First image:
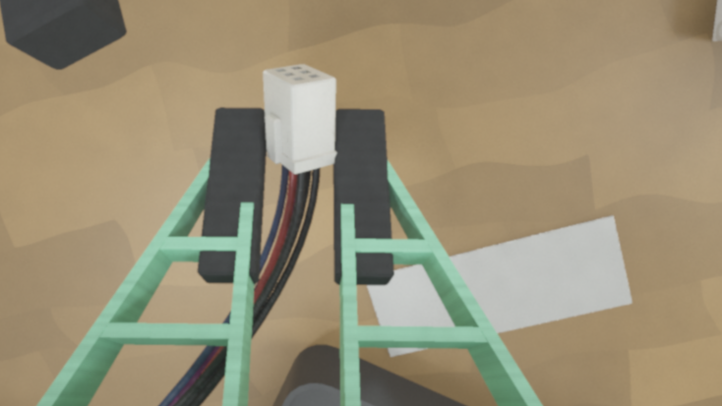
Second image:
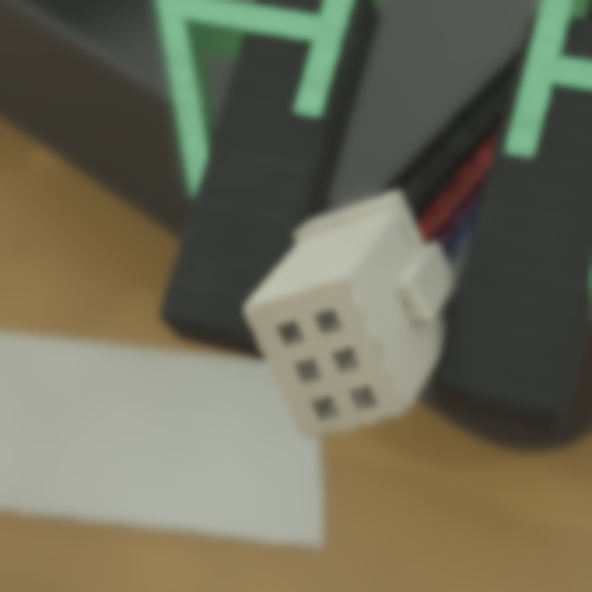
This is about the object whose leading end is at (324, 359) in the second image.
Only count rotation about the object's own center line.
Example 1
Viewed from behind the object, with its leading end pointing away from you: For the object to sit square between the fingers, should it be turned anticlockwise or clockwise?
Anticlockwise
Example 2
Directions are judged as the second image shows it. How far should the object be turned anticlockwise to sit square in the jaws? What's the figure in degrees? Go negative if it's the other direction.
-31.2
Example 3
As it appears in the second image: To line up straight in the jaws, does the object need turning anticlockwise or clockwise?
Clockwise
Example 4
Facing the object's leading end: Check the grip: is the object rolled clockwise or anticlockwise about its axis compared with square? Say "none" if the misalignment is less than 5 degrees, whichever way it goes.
Anticlockwise
